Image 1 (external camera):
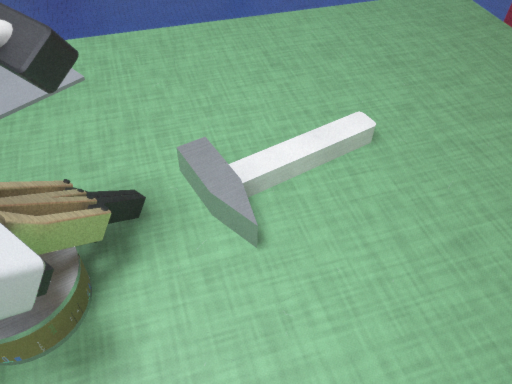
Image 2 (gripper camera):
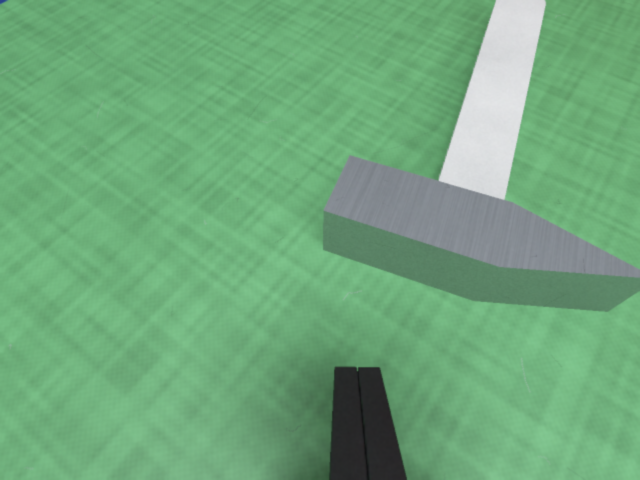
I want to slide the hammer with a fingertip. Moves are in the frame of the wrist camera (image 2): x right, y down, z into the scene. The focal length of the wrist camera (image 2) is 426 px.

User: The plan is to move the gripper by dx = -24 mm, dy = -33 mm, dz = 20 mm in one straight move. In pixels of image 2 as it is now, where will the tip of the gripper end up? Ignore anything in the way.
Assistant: (282, 278)

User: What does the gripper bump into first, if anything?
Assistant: Nothing

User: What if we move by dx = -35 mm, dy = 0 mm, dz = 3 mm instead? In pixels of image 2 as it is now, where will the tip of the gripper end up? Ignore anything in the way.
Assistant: (243, 388)
